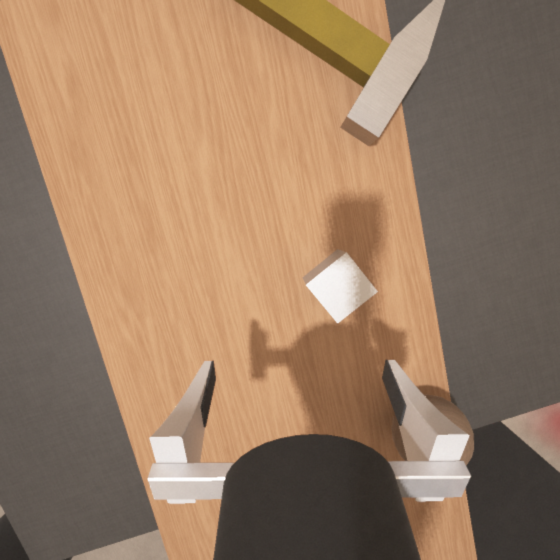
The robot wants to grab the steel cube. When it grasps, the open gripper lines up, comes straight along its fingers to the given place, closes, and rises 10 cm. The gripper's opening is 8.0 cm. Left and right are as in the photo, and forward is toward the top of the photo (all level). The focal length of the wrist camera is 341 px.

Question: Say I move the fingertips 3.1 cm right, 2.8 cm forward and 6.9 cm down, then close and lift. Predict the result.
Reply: It's held firmly, and lifts cleanly.
